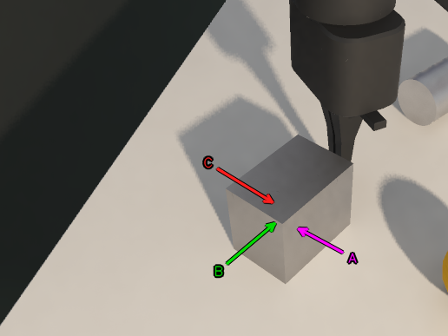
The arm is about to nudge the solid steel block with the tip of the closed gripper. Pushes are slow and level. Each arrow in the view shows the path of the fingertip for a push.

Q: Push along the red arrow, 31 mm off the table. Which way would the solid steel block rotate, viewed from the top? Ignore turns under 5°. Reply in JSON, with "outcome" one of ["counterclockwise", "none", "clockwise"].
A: {"outcome": "counterclockwise"}
